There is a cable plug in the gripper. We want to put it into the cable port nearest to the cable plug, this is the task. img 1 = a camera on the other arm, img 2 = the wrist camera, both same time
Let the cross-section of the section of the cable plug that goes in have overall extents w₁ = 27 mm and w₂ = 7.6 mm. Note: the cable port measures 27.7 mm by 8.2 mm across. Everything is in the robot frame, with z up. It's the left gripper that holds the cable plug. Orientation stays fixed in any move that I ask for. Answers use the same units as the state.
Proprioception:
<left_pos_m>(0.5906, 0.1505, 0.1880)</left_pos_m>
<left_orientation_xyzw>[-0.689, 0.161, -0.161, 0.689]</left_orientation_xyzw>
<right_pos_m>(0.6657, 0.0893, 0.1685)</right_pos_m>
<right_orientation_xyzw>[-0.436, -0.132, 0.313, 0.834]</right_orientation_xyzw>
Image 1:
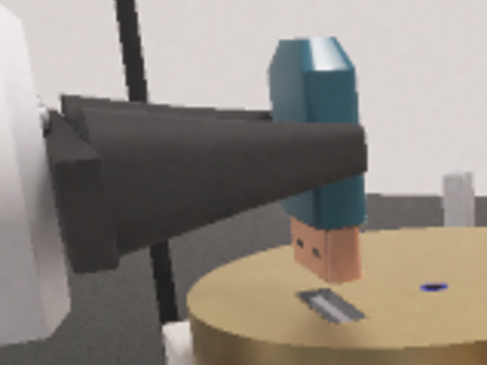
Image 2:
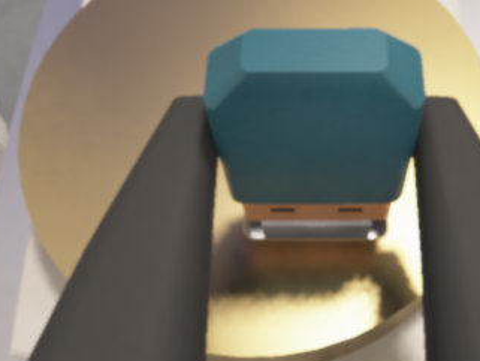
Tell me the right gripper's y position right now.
0.0893 m
